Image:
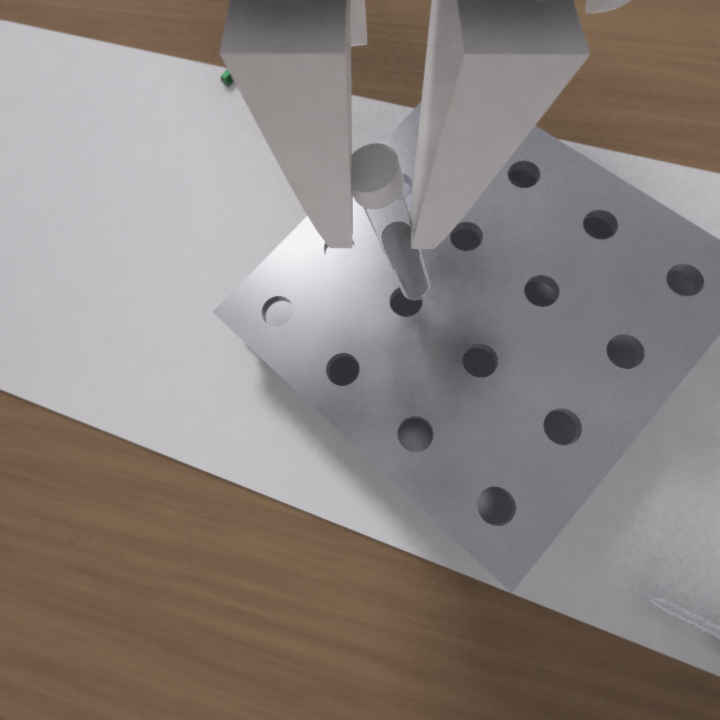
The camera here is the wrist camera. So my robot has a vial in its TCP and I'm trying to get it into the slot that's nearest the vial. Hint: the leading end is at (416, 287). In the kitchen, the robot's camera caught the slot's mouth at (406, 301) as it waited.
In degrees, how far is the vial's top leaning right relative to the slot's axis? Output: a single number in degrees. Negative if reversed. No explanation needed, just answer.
-10

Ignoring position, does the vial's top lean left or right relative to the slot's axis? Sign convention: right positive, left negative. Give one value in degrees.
-10

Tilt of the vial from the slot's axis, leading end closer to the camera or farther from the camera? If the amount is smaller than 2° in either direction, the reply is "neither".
neither

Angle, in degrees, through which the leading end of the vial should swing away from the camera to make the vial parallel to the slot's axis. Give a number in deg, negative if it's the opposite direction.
0
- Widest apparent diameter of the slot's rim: 33 px
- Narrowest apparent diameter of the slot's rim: 31 px
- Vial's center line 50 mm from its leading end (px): (386, 209)
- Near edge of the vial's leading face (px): (416, 299)
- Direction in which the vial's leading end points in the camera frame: [0.27, 0.25, 0.93]
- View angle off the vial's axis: 25°
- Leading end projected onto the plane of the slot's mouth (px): (415, 303)
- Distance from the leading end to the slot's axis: 3.8 mm
